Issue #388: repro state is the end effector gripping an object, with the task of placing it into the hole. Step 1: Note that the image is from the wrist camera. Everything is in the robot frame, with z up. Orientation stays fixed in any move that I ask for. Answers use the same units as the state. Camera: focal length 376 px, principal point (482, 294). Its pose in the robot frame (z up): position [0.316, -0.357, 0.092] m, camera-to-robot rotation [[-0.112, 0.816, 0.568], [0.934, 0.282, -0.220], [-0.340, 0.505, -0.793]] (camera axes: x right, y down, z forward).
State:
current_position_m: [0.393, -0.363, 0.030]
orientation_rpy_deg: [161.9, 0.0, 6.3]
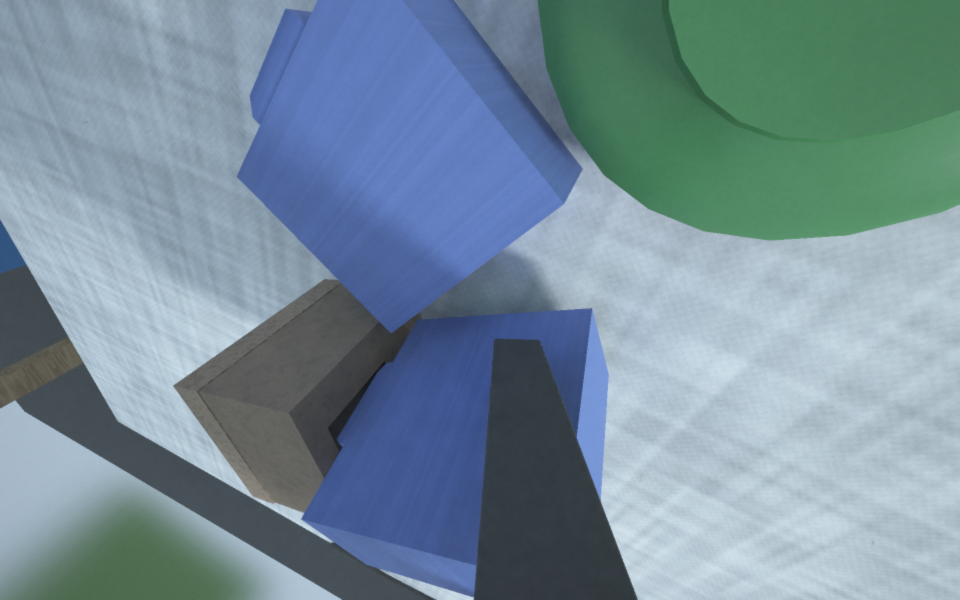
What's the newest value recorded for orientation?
[161.9, 0.0, 6.3]
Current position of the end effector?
[0.393, -0.363, 0.030]
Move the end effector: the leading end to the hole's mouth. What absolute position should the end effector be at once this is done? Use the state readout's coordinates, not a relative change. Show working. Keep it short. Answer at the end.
Now at [0.393, -0.363, 0.030]
Move by [0.001, -0.002, 0.000]
x: 0.393 + 0.001 = 0.394
y: -0.363 - 0.002 = -0.365
z: 0.030 + 0.000 = 0.030
So: [0.394, -0.365, 0.030]
